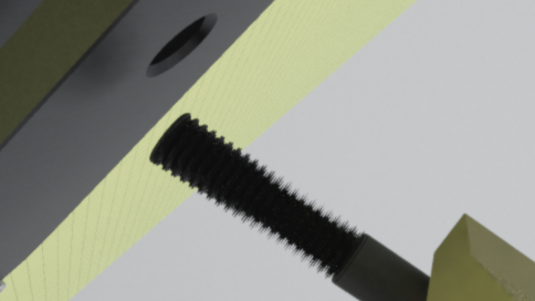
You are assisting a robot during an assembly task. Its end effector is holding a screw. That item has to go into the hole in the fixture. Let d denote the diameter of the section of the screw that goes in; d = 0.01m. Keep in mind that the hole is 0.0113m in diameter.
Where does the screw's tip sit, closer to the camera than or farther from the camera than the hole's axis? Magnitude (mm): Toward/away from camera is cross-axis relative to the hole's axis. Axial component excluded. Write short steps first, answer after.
Leading end at (168, 136), hole at (182, 45)
Gap along the axis ≈ 7.3 mm
Pushed straight in, it lands at (133, 103)
Its miss has a component of 11.3 px farther from the camera
Scale that way ≈ 1.59 px/mm
Offset = 11.3 / 1.59 = 7.1 mm
Answer: farther, 7.1 mm
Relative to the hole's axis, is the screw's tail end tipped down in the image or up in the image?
up
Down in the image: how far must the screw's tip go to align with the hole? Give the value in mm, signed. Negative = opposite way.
-11.3
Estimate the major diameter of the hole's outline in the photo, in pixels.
76 px
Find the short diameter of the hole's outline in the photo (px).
19 px
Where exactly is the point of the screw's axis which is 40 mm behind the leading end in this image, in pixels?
(377, 276)
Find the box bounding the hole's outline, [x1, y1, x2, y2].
[152, 19, 211, 71]
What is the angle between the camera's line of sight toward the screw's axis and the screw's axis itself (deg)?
80°
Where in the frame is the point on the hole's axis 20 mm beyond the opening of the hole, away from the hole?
(279, 139)
